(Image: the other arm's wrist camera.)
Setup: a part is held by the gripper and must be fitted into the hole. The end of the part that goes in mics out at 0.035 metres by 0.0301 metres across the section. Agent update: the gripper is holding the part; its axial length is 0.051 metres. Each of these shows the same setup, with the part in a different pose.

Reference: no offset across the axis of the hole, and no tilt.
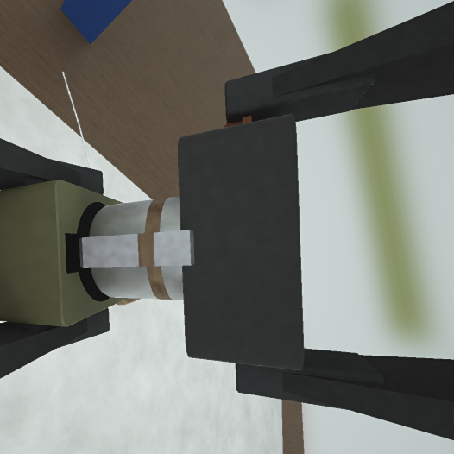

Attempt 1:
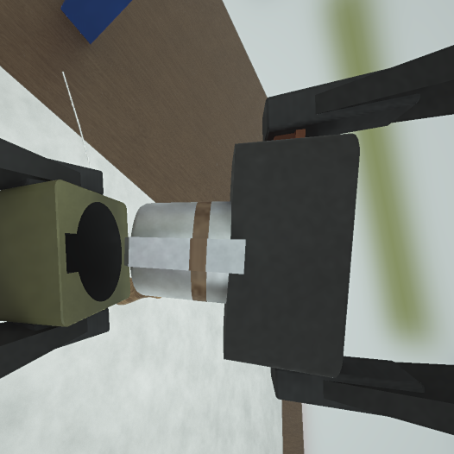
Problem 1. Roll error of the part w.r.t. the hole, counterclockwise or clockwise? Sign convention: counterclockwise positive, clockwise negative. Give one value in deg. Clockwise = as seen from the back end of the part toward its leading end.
1

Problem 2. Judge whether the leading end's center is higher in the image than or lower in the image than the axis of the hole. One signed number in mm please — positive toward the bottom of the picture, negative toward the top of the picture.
-0.2

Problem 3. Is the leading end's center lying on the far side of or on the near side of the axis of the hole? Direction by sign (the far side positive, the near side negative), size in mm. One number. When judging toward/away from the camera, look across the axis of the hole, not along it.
4.9

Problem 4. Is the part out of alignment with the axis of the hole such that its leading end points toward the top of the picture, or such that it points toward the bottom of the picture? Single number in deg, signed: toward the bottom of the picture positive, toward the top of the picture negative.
-5

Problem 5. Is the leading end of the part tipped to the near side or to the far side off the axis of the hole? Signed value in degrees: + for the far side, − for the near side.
-3

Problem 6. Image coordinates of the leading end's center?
(143, 249)

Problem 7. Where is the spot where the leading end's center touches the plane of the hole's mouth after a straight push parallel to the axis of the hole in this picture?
(108, 250)

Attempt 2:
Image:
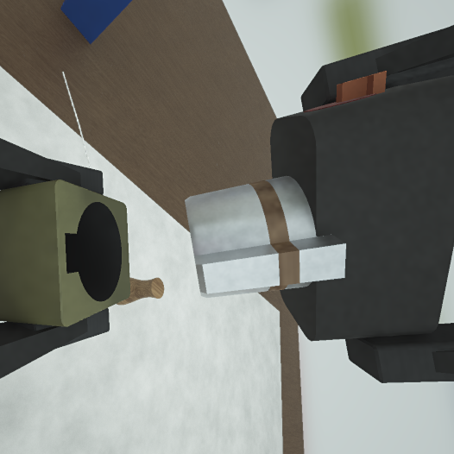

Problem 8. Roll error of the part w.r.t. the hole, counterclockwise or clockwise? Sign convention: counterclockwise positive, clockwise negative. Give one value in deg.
23

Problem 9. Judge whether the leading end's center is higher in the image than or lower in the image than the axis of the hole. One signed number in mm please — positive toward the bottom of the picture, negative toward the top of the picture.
0.1

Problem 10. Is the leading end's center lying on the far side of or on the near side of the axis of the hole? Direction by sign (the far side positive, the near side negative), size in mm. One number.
2.3

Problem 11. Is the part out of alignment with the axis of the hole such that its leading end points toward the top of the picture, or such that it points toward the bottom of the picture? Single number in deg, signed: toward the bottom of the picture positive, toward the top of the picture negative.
7

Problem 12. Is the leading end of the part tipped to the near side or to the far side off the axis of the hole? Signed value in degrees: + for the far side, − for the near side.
-8

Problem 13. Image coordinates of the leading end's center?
(192, 248)

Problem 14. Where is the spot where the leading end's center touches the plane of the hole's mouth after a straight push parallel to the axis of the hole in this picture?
(105, 251)

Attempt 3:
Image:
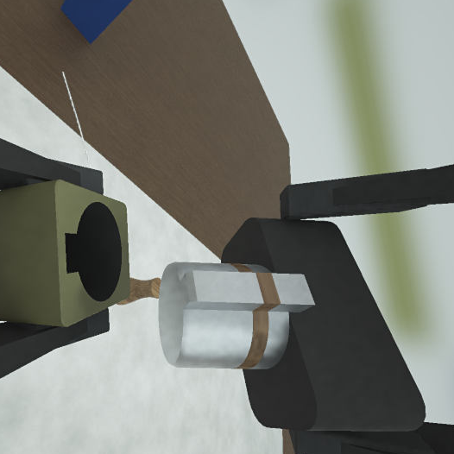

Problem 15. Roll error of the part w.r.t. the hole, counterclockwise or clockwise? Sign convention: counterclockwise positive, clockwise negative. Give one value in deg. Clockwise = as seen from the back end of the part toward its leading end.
-32

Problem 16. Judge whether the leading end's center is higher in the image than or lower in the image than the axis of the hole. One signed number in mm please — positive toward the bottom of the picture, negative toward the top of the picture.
19.0

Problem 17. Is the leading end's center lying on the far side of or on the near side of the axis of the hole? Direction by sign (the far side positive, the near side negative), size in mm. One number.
-0.2

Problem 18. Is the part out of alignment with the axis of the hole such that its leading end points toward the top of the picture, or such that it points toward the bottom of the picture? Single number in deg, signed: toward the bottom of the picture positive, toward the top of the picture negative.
-2

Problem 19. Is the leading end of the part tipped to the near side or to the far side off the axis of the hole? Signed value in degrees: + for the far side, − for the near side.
-28

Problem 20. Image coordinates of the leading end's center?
(168, 312)

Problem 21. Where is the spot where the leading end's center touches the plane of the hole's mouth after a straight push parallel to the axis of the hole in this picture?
(101, 308)

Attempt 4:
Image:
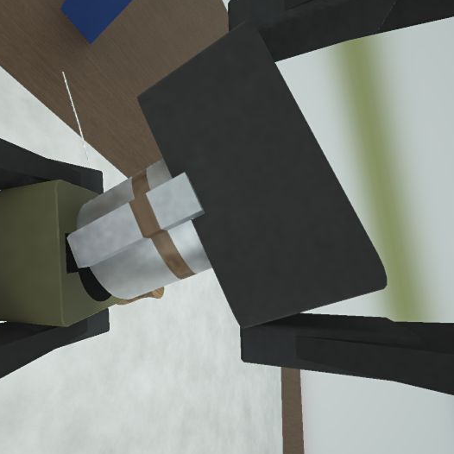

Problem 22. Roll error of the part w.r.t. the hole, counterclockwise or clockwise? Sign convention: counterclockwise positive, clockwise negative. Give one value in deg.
0

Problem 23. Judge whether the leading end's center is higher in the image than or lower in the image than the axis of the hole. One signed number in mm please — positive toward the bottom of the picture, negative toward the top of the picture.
0.0

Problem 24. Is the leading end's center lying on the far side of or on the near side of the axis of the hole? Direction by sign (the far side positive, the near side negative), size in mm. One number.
-10.3

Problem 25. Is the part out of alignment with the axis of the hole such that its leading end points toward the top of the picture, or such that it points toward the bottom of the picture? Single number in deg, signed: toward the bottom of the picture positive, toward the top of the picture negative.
21

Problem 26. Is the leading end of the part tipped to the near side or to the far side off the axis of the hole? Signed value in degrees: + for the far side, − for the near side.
-1

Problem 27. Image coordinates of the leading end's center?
(107, 251)

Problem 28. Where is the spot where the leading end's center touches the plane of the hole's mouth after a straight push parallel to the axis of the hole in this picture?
(86, 252)

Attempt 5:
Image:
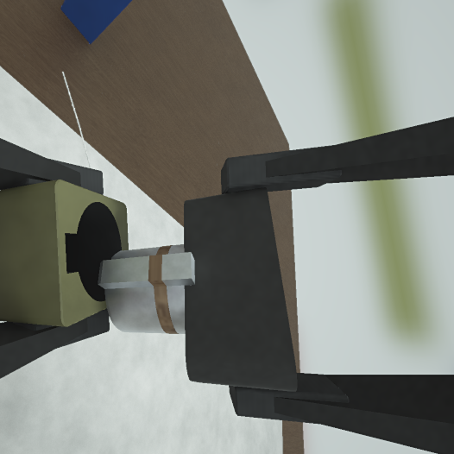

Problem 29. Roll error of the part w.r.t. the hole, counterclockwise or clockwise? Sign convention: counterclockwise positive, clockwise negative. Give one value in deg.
-26

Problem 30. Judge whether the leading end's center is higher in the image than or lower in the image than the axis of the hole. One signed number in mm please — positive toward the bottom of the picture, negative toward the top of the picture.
14.0

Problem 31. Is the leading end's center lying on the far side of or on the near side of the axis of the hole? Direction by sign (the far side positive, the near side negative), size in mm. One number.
14.1

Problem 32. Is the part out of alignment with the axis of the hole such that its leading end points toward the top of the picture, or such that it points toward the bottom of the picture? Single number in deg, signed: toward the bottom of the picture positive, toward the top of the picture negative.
3

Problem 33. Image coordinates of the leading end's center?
(122, 290)

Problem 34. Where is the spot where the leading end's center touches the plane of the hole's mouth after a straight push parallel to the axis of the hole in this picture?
(119, 290)
